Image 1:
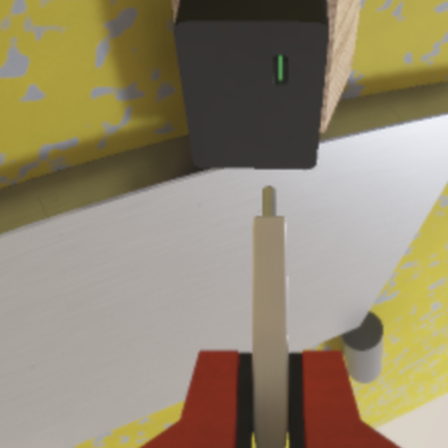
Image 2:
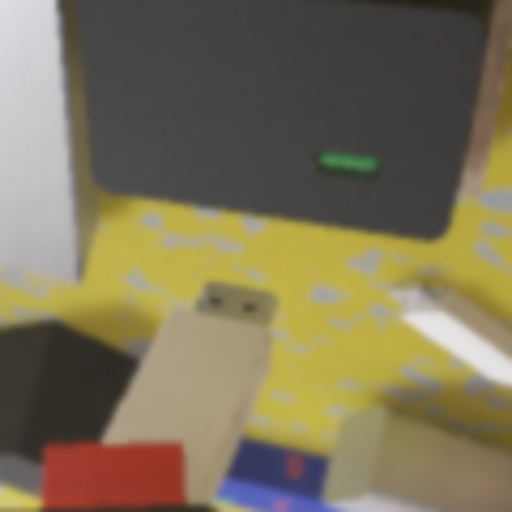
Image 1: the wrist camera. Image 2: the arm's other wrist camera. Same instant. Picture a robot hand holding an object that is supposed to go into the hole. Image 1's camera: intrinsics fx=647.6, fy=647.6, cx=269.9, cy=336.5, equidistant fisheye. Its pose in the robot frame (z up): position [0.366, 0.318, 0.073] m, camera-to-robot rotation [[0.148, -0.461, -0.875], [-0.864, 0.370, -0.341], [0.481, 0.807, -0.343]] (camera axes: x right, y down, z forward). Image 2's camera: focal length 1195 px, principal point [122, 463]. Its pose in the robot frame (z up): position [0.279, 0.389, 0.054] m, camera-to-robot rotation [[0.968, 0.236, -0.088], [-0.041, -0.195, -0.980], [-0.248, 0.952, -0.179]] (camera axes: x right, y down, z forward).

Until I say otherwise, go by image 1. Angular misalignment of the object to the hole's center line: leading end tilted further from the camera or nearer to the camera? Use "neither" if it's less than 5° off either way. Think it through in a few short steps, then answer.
If it were straight, the object would be seen about 55° from end-on
It's seen about 57° from end-on
Its rear end leans 57 - 55 = 2° further from the camera, so its leading end points nearer to the camera
Final answer: neither

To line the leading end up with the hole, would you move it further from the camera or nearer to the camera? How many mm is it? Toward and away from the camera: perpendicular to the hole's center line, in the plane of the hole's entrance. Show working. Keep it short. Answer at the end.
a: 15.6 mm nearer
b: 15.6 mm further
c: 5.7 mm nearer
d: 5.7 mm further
Image 1: leading end at [269, 197], hole at [280, 70]
Image 2: leading end at [242, 293], hole at [347, 166]
Let g be the gap along the axis, d the offset away from image 1's camera, and s the offset to the right in image 1
s ≈ -1.5 mm
In image 1 it looks 23.4 mm out along the axis: 0.69 g + 0.73 d + 0.01 s = 23.4
In image 2 it looks -5.9 mm across the axis (right is positive): -0.98 d + 0.2 s = -5.9
Solving: g = 27.9 mm, d = 5.7 mm
Final answer: c
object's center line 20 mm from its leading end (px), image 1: [269, 296]
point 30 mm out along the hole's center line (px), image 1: [278, 187]
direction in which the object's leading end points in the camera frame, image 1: [-0.01, -0.94, 0.35]
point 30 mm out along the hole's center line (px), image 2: [290, 325]
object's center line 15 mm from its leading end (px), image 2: [196, 390]
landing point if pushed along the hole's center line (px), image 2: [301, 149]
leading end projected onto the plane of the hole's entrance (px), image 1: [272, 89]
